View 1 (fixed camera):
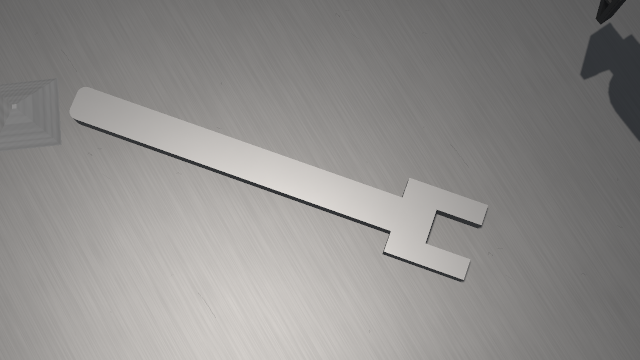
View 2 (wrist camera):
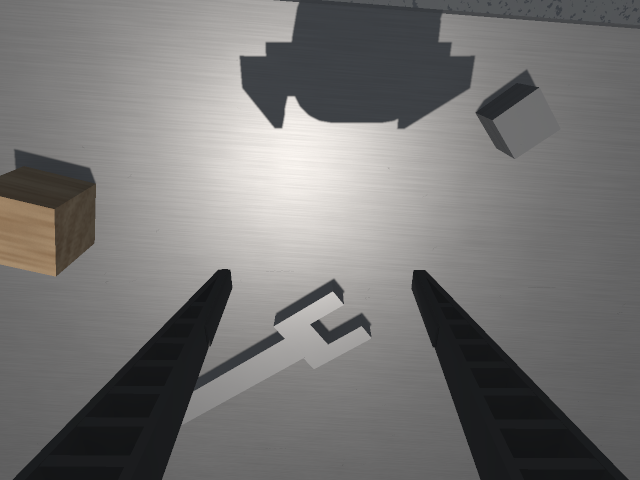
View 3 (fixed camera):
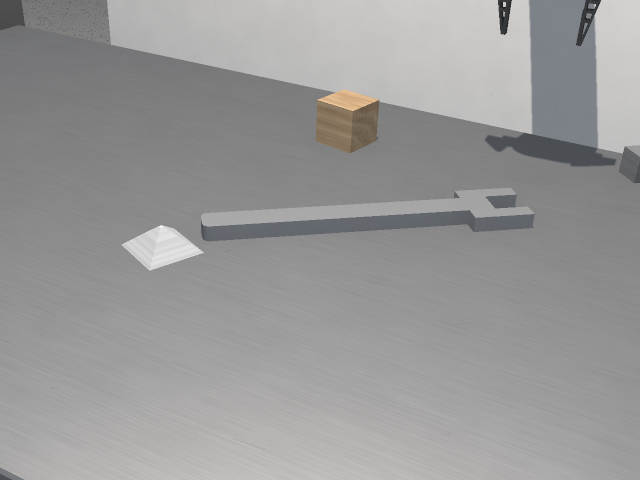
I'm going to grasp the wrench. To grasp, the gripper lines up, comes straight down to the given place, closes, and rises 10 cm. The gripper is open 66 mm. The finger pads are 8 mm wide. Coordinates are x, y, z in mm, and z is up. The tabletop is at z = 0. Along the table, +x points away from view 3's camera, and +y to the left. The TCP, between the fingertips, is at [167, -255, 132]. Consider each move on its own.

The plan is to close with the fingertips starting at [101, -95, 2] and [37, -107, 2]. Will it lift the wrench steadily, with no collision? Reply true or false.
false

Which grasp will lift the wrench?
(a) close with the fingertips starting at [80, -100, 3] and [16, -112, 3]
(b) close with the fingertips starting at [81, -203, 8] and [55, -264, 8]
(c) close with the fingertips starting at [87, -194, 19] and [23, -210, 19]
(a)

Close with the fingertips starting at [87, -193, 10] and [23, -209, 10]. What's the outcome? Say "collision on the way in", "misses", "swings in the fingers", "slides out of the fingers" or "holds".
swings in the fingers

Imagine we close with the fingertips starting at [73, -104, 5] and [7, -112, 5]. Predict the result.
It's held firmly, and lifts cleanly.
